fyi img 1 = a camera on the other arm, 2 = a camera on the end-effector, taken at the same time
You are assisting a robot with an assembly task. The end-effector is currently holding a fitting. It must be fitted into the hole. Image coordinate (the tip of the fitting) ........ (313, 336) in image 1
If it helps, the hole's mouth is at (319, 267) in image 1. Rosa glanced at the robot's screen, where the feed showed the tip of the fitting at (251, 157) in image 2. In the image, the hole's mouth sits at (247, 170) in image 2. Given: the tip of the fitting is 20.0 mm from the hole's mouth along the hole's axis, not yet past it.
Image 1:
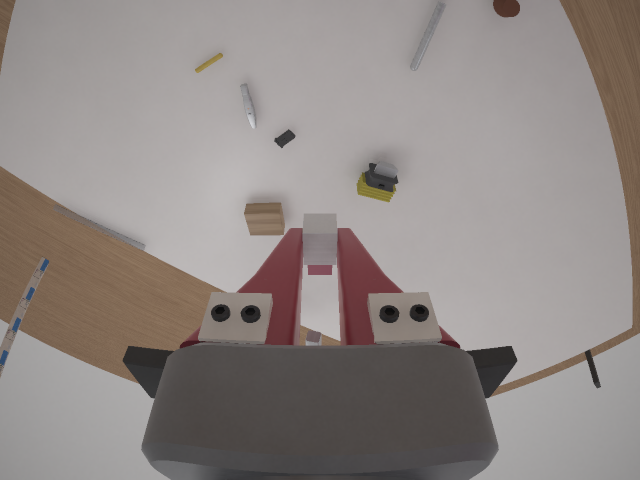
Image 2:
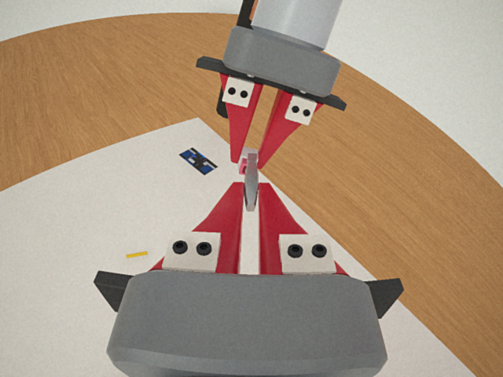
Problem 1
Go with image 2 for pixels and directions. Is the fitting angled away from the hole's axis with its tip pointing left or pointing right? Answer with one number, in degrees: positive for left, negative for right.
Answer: -0.5
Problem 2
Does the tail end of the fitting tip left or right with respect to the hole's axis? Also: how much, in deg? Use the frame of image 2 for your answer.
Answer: left, 0.5°
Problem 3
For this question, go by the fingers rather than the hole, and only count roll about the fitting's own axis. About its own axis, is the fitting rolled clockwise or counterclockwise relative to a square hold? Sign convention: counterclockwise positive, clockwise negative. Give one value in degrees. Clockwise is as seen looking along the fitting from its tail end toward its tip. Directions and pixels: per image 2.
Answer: -2.5
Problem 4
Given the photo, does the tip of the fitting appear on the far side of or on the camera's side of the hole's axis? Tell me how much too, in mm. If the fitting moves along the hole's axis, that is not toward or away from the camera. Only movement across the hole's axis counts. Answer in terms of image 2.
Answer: camera's side, 22.3 mm
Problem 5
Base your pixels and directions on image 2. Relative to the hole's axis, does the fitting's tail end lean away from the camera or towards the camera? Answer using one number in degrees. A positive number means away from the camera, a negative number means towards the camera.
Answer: +0.4
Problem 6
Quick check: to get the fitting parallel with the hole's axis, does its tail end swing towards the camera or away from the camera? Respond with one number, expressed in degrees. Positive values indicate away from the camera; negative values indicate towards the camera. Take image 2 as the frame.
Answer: -0.4
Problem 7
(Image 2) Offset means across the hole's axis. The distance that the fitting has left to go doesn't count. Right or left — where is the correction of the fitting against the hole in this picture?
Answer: Left
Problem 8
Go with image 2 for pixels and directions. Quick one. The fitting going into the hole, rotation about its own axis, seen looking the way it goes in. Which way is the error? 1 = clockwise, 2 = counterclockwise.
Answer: 2
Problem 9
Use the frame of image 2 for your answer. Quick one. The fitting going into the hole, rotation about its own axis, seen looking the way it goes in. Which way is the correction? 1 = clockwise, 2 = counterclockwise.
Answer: 1
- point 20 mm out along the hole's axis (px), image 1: (319, 297)
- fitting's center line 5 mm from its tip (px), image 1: (313, 342)
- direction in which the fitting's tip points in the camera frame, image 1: [0.01, -0.77, -0.64]
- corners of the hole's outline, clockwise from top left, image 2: (243, 165), (252, 167), (250, 175), (241, 172)
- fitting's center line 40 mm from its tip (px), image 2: (250, 196)
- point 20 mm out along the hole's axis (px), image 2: (246, 186)
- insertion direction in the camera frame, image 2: [0.00, -0.59, 0.81]
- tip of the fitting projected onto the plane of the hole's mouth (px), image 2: (252, 143)
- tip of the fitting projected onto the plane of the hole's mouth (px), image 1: (312, 307)
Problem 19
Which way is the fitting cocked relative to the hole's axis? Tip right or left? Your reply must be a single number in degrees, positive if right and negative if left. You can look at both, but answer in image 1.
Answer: +0.4
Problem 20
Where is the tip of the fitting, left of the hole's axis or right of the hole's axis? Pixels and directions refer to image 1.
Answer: left
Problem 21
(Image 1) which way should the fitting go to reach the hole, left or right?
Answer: right
